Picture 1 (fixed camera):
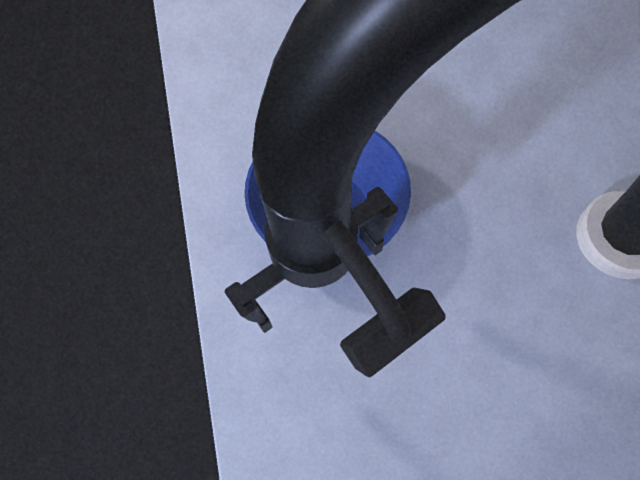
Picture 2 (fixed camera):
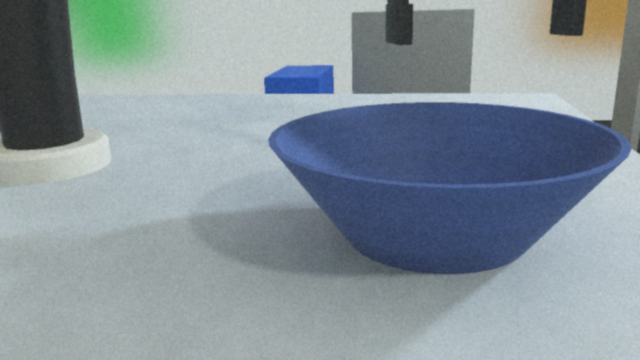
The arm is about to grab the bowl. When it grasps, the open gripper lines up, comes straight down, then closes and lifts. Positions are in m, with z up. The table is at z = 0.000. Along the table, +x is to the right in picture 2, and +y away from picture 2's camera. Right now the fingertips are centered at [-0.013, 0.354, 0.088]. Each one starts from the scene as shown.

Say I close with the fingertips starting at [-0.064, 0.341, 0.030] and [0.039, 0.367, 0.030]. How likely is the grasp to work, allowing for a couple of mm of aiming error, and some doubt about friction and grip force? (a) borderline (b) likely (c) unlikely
c

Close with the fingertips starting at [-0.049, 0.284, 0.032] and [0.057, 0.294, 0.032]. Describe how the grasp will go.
It swings in the fingers, since they grip too far from its center of mass.
